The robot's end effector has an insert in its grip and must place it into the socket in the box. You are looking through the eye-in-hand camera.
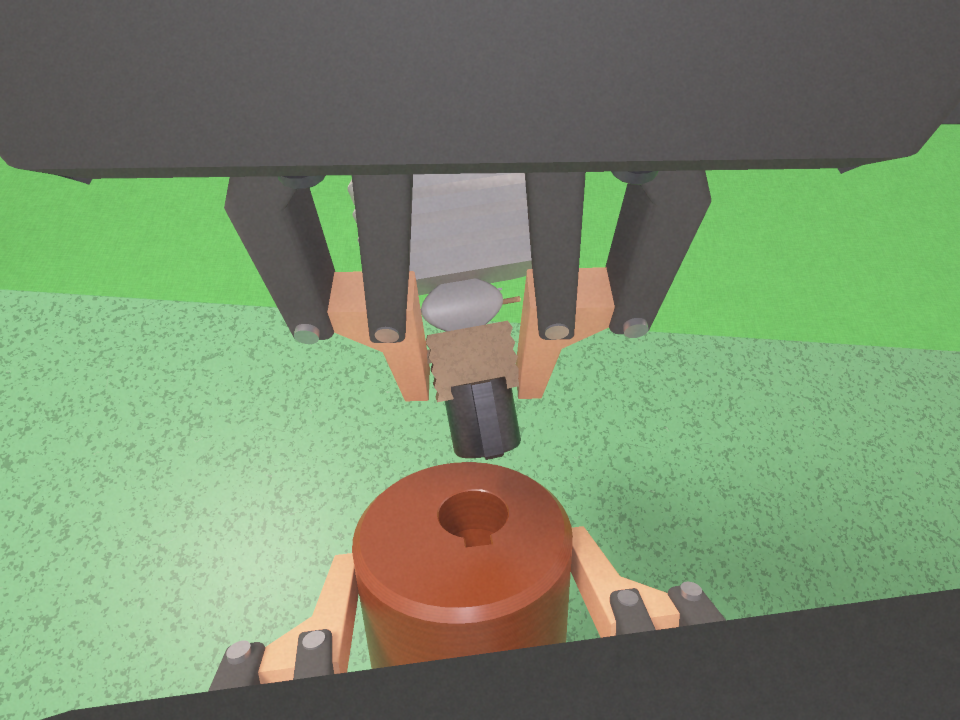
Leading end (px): (488, 448)
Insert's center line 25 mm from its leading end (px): (470, 350)
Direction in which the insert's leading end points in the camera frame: [0.18, 0.98, 0.06]
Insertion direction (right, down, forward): [0.02, 0.91, 0.40]
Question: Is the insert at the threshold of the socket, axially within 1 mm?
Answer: No
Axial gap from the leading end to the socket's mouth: 22.6 mm
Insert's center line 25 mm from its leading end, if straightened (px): (486, 356)
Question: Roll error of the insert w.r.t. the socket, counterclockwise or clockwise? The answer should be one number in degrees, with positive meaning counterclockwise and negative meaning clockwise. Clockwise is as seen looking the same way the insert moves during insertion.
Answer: 2
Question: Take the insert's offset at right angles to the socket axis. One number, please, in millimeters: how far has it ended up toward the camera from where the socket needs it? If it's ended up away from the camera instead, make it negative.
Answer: +3.1 mm
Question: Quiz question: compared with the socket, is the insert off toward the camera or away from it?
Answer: Toward it
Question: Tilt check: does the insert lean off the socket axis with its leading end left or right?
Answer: Right
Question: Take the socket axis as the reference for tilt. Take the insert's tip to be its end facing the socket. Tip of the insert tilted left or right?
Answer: Right
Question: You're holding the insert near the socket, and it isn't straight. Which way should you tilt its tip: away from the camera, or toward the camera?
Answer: away
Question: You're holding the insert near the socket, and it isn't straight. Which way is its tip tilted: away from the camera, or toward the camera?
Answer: toward
